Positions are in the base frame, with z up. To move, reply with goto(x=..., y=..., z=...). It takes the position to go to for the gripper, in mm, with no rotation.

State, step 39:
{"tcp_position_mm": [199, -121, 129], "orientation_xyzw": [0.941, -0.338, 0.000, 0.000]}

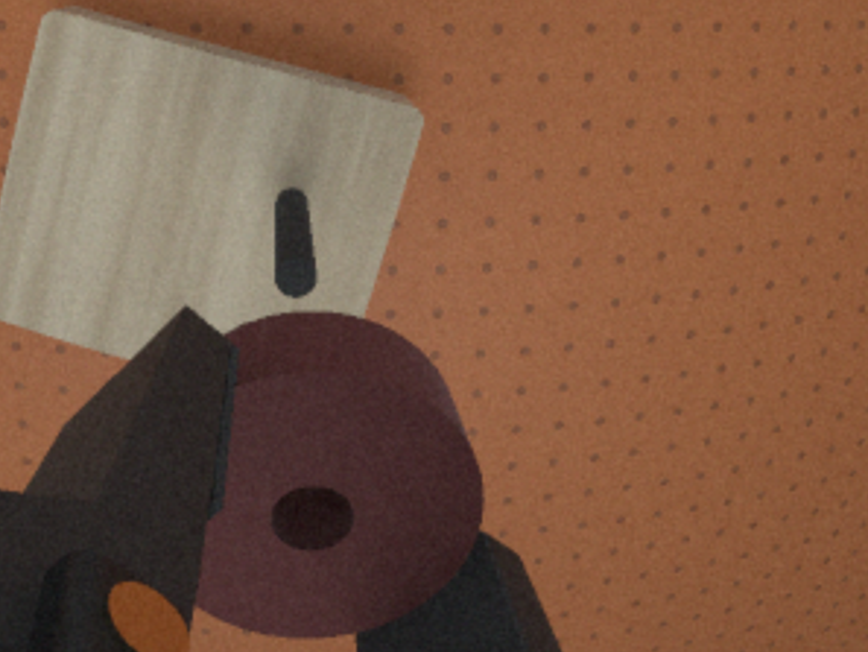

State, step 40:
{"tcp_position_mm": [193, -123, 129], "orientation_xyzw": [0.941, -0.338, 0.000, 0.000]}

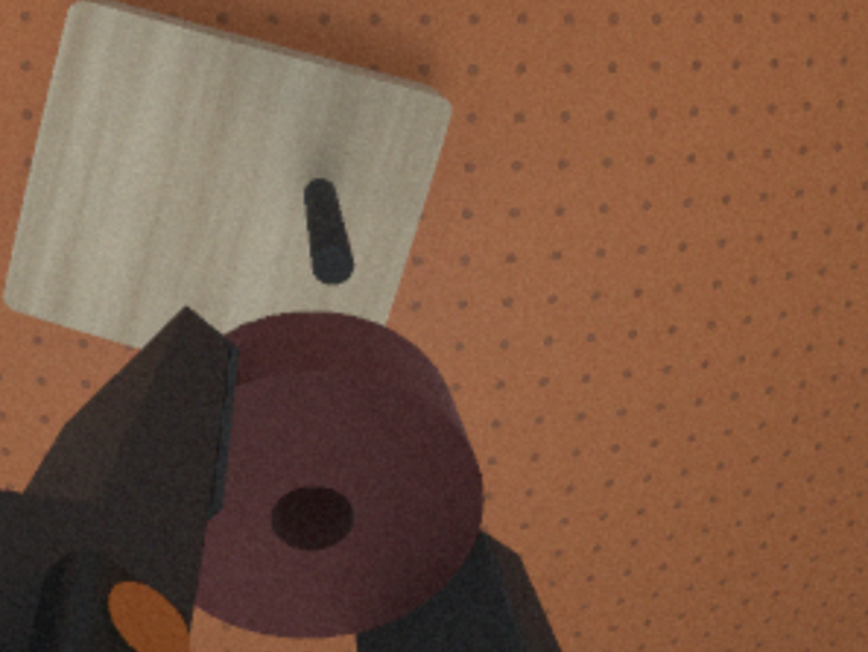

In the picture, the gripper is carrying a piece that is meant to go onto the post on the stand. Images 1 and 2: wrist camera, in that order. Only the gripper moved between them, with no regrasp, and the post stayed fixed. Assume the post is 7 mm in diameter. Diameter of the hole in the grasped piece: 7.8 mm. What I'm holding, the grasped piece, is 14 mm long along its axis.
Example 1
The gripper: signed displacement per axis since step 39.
[-6, -2, 0]

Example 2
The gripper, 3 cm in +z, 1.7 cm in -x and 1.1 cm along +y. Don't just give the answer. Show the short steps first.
Now at [193, -123, 129]
Move by [-17, 11, 30]
x: 193 - 17 = 176
y: -123 + 11 = -112
z: 129 + 30 = 159
Answer: goto(x=176, y=-112, z=159)

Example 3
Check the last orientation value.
[0.941, -0.338, 0.000, 0.000]
